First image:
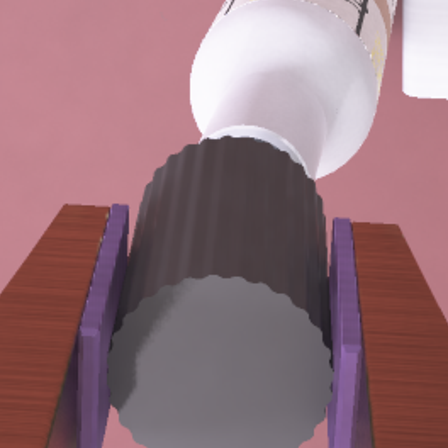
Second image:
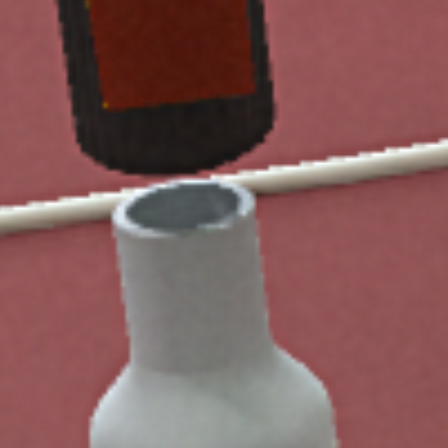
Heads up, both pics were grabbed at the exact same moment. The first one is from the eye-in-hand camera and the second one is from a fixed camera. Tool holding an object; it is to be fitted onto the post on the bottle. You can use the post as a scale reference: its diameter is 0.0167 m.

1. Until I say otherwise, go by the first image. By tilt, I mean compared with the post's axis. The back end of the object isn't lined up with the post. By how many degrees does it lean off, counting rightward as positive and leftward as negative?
+8°
